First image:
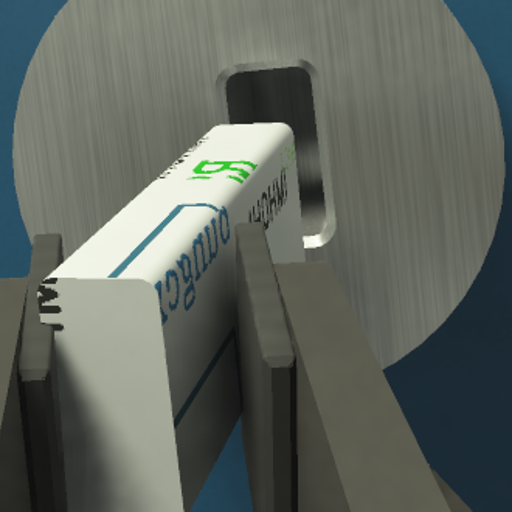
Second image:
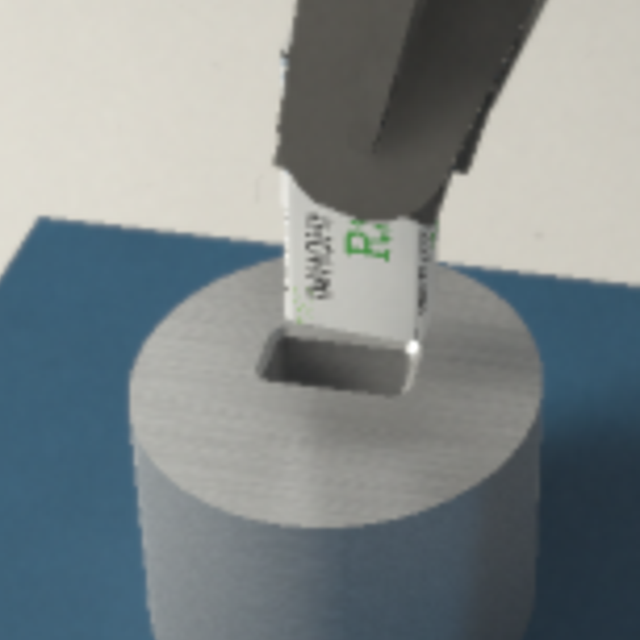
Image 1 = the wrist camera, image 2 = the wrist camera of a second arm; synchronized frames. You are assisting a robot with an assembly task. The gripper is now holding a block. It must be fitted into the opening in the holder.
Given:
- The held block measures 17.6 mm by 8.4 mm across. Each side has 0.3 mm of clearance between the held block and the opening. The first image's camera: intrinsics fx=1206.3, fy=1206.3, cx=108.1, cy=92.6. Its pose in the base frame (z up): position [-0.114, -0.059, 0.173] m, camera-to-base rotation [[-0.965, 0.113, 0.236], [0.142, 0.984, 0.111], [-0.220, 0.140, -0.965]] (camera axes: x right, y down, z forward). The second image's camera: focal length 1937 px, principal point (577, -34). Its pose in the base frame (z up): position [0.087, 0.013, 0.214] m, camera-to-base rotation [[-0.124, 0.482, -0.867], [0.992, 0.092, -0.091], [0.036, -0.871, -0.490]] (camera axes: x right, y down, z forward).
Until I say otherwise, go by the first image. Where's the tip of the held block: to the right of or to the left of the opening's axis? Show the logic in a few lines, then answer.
Tip at (258, 211), opening at (275, 156)
Gap along the axis ≈ 10.1 mm
Pushed straight in, it lands at (267, 188)
Its miss has a component of 6.7 px left
Scale that way ≈ 9.52 px/mm
Offset = 6.7 / 9.52 = 0.7 mm
So: Left

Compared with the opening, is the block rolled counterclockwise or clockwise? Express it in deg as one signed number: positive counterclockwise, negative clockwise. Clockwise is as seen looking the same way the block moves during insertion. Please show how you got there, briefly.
Across its tip, its midline runs from (217, 211) to (300, 210)
Matched to the opening, that would run from (217, 213) to (300, 209)
So it's rolled about 2° clockwise
So: -2

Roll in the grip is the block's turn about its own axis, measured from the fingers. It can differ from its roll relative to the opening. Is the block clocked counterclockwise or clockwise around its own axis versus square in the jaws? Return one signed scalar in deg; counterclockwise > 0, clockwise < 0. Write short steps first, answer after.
Across its tip, its midline runs from (217, 211) to (300, 210)
Square in the fingers, that would run from (216, 209) to (300, 213)
So it's rolled about 3° counterclockwise
So: 3

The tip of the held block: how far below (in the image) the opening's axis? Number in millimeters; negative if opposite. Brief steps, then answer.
Tip at (258, 211), opening at (275, 156)
Gap along the axis ≈ 10.1 mm
Pushed straight in, it lands at (267, 188)
Its miss has a component of 33.1 px toward the bottom of the picture
Scale that way ≈ 9.27 px/mm
Offset = 33.1 / 9.27 = 3.6 mm
So: 3.6

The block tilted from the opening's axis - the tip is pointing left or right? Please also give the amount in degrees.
Right, 7°

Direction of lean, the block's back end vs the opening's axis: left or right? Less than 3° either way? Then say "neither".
Left
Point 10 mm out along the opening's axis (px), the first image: (266, 175)
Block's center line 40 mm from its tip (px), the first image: (124, 387)
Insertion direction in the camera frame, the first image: [0.22, -0.14, 0.97]
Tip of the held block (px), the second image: (361, 307)
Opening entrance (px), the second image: (338, 360)
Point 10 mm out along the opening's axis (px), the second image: (337, 299)
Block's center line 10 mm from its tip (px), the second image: (361, 252)
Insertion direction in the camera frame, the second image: [-0.04, 0.87, 0.49]
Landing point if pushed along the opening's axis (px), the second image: (362, 369)
